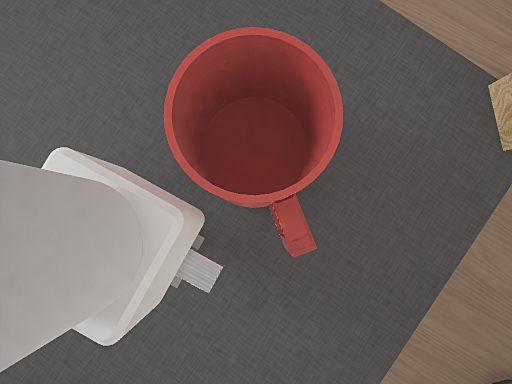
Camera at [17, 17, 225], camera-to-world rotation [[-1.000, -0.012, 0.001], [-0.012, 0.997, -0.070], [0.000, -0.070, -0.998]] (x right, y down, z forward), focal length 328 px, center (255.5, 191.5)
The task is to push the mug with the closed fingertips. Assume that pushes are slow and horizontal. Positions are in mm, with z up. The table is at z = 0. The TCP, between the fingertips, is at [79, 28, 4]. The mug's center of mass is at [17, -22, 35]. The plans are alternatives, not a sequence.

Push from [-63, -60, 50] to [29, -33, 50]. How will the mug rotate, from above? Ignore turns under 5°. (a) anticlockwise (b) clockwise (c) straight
a

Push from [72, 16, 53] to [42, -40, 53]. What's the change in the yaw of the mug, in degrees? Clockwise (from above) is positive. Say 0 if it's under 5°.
32
